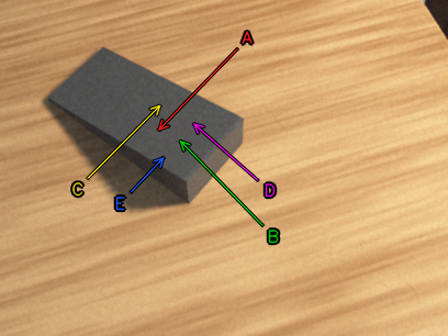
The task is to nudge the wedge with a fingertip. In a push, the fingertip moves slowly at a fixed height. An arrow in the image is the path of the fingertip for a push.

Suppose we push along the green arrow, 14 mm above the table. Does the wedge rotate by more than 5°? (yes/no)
no
